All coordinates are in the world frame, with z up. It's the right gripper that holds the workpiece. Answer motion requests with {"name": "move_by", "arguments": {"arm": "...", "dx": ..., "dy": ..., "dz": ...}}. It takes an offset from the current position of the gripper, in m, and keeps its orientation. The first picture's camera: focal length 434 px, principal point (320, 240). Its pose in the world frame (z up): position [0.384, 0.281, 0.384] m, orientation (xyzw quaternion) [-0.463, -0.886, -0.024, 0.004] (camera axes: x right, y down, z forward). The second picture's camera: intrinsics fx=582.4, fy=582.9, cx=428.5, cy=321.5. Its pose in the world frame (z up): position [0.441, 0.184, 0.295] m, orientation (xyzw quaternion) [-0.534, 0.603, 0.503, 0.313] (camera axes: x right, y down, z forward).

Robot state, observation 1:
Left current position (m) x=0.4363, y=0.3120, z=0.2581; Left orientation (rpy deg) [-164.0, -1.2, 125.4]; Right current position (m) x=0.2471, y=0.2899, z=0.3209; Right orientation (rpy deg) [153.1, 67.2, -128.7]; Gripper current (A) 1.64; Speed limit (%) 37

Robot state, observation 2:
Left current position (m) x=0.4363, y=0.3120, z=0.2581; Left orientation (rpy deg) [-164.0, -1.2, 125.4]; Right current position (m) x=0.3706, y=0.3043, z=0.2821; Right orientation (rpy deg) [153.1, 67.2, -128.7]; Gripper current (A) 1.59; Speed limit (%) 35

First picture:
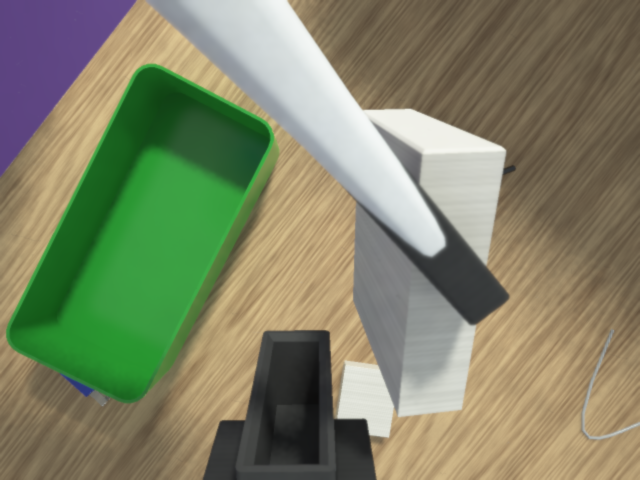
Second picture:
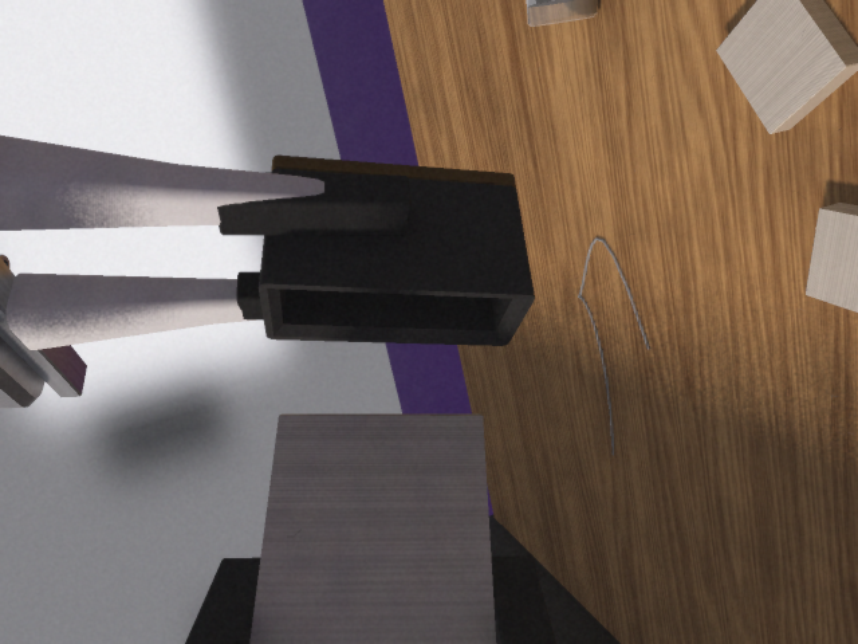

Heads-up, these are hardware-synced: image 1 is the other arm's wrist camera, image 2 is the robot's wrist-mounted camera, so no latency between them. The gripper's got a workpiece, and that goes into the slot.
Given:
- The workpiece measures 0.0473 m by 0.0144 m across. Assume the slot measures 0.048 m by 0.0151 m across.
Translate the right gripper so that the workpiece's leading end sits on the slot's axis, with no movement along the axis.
{"name": "move_by", "arguments": {"arm": "right", "dx": 0.0163, "dy": -0.0233, "dz": -0.0013}}
